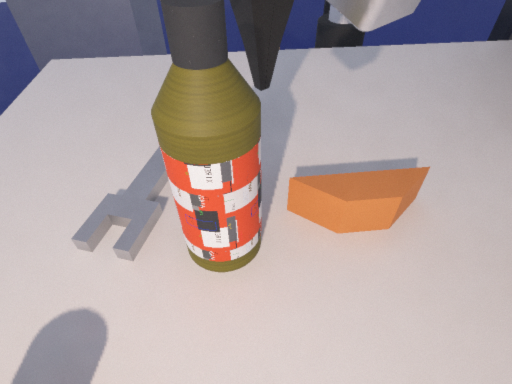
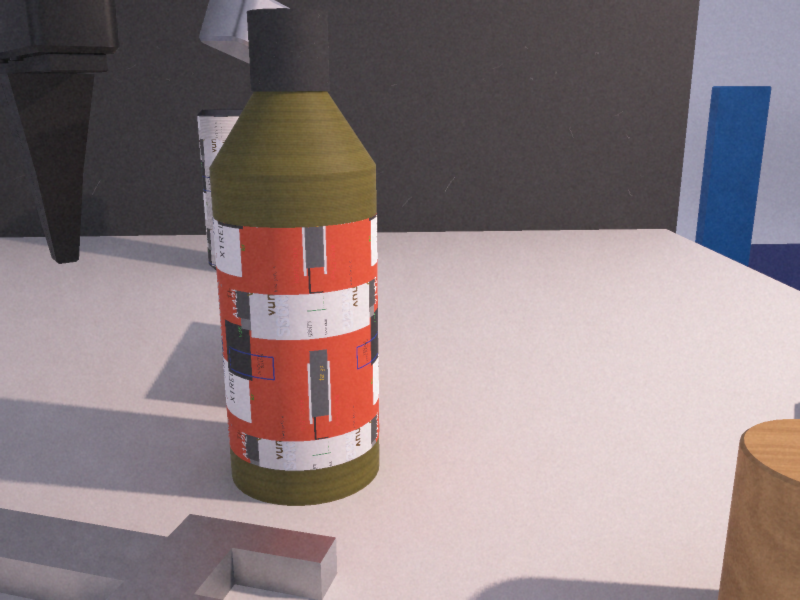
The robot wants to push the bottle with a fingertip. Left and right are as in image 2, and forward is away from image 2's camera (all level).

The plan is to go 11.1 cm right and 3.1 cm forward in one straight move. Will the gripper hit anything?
Yes.
